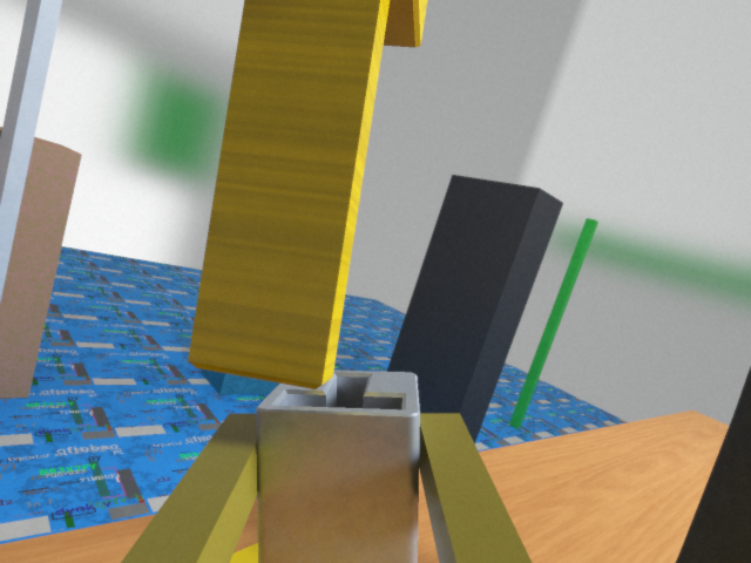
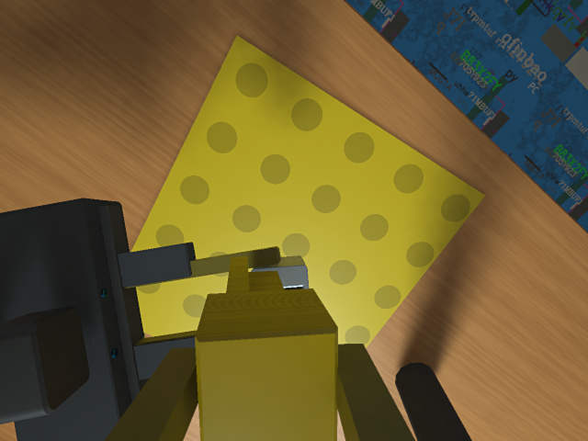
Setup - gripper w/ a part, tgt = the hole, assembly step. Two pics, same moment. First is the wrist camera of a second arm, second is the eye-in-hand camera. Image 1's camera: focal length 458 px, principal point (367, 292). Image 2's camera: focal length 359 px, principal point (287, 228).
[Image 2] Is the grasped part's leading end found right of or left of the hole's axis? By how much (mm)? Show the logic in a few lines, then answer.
Tip at (254, 277), hole at (280, 295)
Gap along the axis ≈ 6.9 mm
Pushed straight in, it lands at (255, 275)
Its miss has a component of 25.1 px left
Scale that way ≈ 1.82 px/mm
Offset = 25.1 / 1.82 = 13.8 mm
So: Left, 13.8 mm
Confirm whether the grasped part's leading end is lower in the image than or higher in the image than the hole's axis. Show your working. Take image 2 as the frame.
Tip at (254, 277), hole at (280, 295)
Gap along the axis ≈ 6.9 mm
Pushed straight in, it lands at (255, 275)
Its miss has a component of 19.9 px up in the image
Scale that way ≈ 1.81 px/mm
Offset = 19.9 / 1.81 = 11.0 mm
So: Higher
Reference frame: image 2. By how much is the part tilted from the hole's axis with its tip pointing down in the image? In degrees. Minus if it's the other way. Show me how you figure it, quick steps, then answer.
Tip at (254, 277)
50 mm back along its center line: (259, 312)
If it were straight, that would be at (244, 296)
The difference has a component of 15.9 px down in the image
At about 2.53 px/mm, that's 15.9 / 2.53 = 6.3 mm
Its tail end leans asin(6.3 / 50) = 7° that way, so its tip points up in the image
So: -7
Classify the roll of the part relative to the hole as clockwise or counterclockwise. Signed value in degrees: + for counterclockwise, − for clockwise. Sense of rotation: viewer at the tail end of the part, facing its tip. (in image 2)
-4
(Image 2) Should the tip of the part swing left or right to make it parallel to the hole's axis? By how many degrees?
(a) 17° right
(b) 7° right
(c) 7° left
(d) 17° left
b
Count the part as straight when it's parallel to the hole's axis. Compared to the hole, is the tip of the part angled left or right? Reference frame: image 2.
Left.
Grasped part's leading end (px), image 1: (276, 370)
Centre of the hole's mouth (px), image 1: (346, 388)
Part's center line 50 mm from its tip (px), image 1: (314, 118)
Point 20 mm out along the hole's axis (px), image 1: (346, 298)
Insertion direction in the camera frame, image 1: [-0.01, 1.00, 0.08]
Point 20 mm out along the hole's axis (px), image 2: (280, 303)
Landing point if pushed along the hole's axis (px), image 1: (276, 404)
